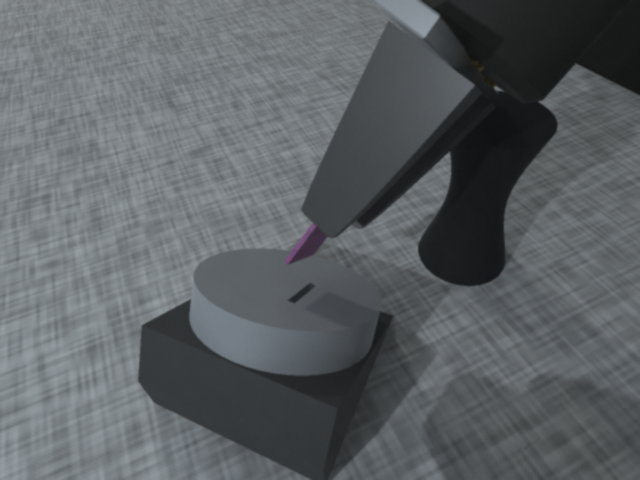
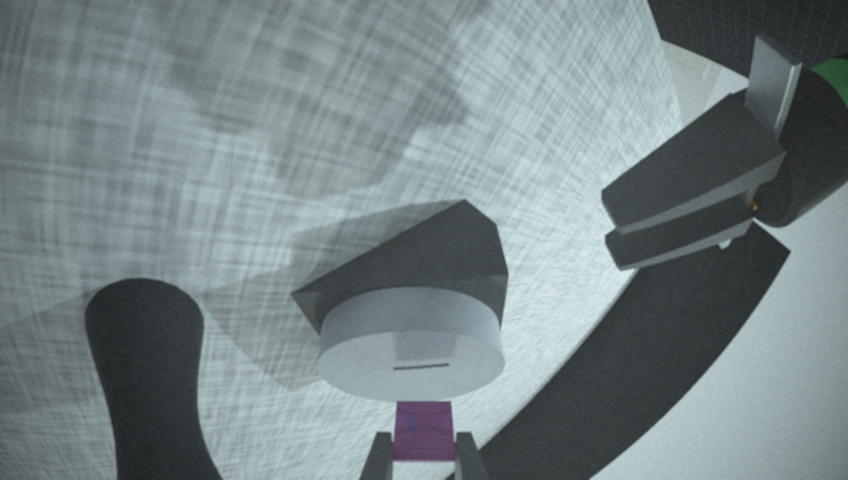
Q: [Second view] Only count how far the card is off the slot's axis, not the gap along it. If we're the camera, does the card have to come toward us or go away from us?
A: toward us
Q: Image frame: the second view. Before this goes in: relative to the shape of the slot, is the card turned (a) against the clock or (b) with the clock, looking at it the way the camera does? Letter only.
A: b
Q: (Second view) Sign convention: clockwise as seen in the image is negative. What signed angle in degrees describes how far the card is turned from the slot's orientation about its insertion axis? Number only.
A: -6.5
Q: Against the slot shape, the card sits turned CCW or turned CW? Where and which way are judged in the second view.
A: CW
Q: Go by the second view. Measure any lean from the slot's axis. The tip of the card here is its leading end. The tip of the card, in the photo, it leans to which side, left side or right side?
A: right
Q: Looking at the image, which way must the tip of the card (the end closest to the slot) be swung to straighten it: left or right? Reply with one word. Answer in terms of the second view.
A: left
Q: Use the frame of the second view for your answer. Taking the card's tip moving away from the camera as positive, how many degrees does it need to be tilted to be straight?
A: -25.5°
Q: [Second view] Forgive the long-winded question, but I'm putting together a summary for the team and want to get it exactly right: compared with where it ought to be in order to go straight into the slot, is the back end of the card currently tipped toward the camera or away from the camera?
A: Toward
